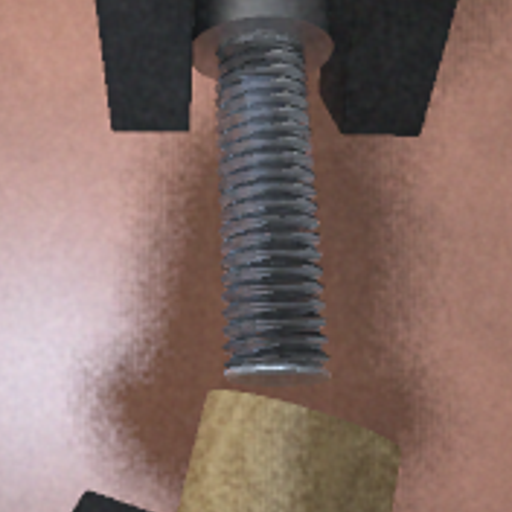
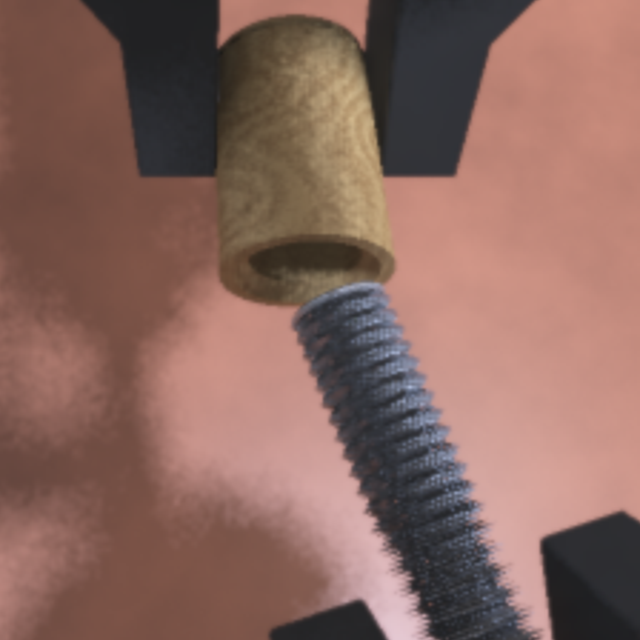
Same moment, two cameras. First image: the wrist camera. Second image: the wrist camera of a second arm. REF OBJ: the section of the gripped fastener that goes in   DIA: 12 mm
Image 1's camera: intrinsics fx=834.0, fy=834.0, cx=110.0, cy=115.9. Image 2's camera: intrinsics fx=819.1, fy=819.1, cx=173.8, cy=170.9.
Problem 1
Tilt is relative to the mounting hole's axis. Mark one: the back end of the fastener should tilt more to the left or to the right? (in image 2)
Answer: left
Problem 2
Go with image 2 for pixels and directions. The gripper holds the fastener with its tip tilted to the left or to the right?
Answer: The tip is tilted to the left.
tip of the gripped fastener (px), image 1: (277, 380)
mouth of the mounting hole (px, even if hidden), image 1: (301, 422)
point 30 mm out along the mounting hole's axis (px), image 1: (353, 172)
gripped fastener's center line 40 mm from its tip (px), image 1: (259, 59)
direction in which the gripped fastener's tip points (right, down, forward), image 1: [-0.03, 0.91, -0.42]
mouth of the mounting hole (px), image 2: (306, 273)
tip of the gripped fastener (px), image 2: (337, 304)
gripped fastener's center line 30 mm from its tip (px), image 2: (454, 580)
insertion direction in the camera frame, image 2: [0.00, -0.85, 0.52]
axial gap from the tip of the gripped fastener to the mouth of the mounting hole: 3.6 mm
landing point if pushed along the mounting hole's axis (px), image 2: (333, 275)
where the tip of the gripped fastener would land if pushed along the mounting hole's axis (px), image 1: (269, 413)
